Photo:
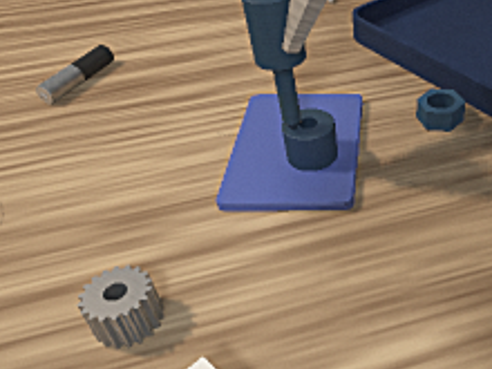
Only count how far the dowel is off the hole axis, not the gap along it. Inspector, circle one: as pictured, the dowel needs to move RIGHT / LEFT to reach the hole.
Right

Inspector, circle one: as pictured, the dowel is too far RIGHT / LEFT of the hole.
Left

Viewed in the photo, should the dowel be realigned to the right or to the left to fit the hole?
Right

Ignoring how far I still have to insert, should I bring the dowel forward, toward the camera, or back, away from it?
I should bring it back.
